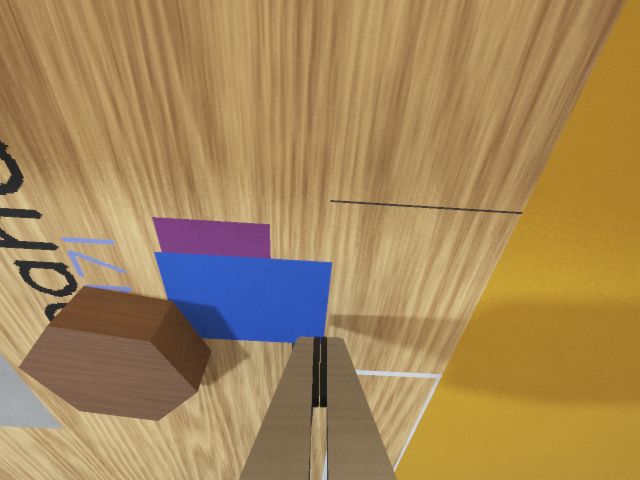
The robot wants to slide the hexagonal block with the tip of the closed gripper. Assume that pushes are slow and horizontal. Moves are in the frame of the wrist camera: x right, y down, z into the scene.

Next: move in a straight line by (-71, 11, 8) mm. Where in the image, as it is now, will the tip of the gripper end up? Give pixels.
(152, 360)

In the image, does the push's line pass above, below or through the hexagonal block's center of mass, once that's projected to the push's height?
Through it

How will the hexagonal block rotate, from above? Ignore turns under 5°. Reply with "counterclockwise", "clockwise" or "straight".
straight

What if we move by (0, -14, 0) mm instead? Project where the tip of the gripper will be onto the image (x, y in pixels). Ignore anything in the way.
(320, 305)
